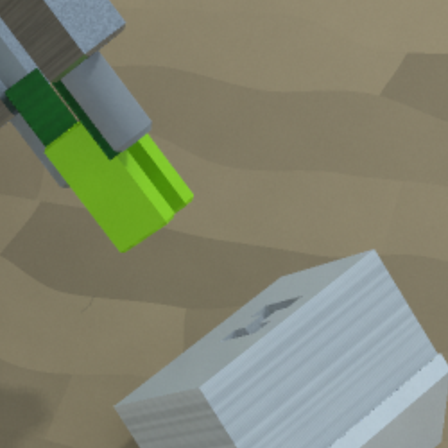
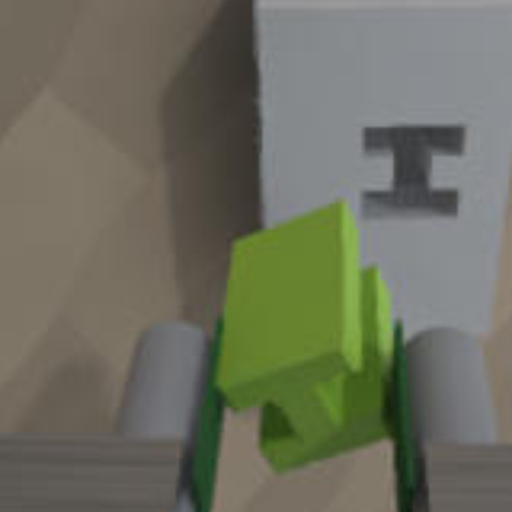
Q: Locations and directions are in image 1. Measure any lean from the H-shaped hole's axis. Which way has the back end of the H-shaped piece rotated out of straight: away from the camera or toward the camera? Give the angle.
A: Away from the camera, 2°
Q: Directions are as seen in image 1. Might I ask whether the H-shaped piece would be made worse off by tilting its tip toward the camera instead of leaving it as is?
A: Yes
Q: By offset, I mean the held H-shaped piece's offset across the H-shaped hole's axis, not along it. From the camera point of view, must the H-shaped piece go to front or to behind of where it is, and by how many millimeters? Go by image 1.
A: To front, 15 mm
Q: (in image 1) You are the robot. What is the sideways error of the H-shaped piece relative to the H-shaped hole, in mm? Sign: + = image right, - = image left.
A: -9 mm
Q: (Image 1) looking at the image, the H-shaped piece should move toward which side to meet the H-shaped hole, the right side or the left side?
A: the right side
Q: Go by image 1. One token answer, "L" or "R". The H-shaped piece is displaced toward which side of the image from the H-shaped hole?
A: L
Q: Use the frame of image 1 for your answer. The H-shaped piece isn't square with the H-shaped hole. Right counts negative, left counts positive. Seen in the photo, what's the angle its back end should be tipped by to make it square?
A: -5°
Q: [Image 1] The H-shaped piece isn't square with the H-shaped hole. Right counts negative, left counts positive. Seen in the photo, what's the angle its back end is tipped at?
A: 5°
